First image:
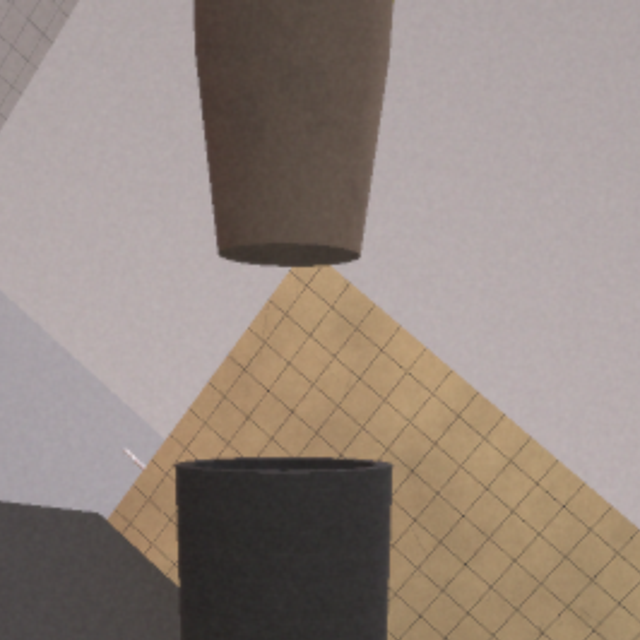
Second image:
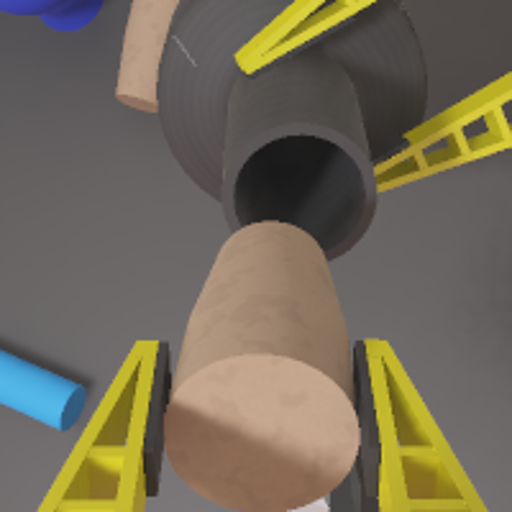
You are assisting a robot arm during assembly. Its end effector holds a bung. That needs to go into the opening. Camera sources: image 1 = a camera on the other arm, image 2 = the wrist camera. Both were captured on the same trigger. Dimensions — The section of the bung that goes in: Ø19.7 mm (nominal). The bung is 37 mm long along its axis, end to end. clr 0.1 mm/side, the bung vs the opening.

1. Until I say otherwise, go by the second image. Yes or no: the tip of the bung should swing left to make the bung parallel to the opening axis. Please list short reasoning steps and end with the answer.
Tip at (271, 272)
30 mm back along its center line: (263, 397)
If it were straight, that would be at (273, 397)
The difference has a component of 10.7 px left
At about 8.96 px/mm, that's 10.7 / 8.96 = 1.2 mm
Its tail end leans asin(1.2 / 30) = 2° that way, so its tip points right
Answer: Yes

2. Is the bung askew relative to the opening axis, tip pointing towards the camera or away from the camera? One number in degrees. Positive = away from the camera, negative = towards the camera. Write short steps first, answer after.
Tip at (271, 272)
30 mm back along its center line: (263, 397)
If it were straight, that would be at (273, 397)
The difference has a component of 0.1 px towards the camera
At about 7.41 px/mm, that's 0.1 / 7.41 = 0.0 mm
Its tail end leans asin(0.0 / 30) = 0° that way
Answer: 0

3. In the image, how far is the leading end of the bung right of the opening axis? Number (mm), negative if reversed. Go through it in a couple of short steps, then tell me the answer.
Tip at (271, 272), opening at (299, 198)
Gap along the axis ≈ 21.2 mm
Pushed straight in, it lands at (270, 207)
Its miss has a component of 29.7 px left
Scale that way ≈ 6.61 px/mm
Offset = 29.7 / 6.61 = 4.5 mm
Answer: -4.5

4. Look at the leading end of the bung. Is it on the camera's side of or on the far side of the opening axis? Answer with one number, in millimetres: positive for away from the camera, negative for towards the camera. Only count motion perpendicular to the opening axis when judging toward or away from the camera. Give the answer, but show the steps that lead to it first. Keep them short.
The second image: tip at (271, 272), opening at (299, 198)
The first image: tip at (289, 255), opening at (283, 463)
Let g be the gap along the axis, d the offset away from the second image's camera, and s the offset to the right in the second image
s ≈ -4.5 mm
In the second image it looks 9.6 mm out along the axis: 0.4 g + 0.91 d + 0.03 s = 9.6
In the first image it looks 21.4 mm out along the axis: 1.0 g + 0.03 d - 0.06 s = 21.4
Solving: g = 21.1 mm, d = 1.4 mm
Answer: +1.4

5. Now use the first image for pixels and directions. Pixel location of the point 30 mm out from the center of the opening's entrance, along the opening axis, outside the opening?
(283, 152)

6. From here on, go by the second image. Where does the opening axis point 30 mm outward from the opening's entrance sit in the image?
(306, 293)

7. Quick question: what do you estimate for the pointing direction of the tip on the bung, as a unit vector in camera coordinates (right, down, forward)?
[0.04, -0.53, 0.84]

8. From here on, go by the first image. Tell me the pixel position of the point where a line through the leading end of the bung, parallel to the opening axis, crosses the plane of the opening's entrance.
(288, 460)

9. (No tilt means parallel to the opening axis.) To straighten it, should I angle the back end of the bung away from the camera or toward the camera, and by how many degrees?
Toward the camera, 2 degrees

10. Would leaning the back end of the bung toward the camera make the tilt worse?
No
